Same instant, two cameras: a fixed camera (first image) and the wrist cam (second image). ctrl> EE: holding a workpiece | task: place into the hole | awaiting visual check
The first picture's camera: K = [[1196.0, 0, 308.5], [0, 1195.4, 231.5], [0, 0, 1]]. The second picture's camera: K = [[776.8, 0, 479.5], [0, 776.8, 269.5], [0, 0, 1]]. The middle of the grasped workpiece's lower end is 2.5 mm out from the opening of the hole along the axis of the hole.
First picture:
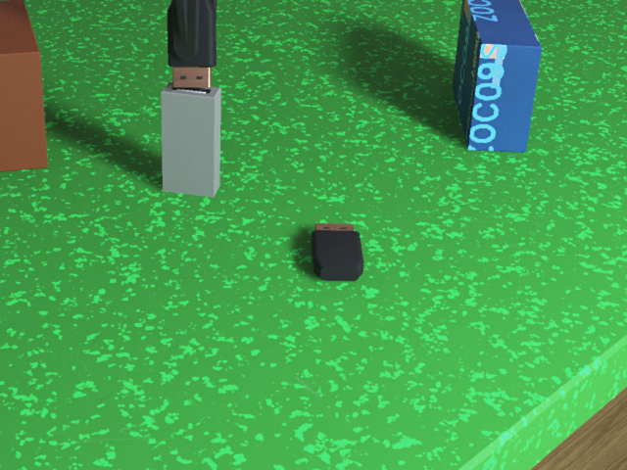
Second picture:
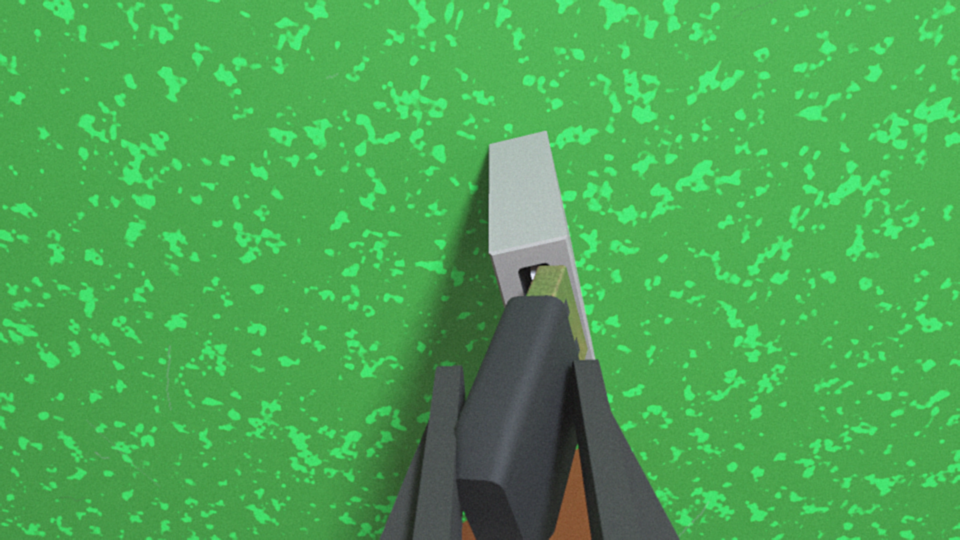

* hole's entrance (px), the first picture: [191, 89]
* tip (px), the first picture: [192, 87]
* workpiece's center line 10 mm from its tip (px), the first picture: [192, 64]
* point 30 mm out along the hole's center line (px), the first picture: [191, 26]
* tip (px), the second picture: [563, 309]
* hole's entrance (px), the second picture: [544, 312]
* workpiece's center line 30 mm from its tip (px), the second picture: [512, 462]
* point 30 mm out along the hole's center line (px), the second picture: [559, 438]
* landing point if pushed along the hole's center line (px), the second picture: [562, 300]
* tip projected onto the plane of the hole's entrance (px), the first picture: [192, 92]
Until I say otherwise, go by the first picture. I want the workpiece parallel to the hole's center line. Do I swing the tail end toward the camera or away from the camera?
toward
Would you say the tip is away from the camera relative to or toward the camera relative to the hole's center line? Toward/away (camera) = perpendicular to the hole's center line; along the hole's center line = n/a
toward
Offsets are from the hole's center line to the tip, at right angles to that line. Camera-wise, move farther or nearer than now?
Farther
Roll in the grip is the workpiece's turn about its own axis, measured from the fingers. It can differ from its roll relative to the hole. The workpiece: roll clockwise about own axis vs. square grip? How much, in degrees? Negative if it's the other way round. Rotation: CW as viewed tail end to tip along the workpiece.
-12
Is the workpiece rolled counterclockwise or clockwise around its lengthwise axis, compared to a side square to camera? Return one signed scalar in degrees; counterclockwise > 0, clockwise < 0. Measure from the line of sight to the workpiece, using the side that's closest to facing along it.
-15
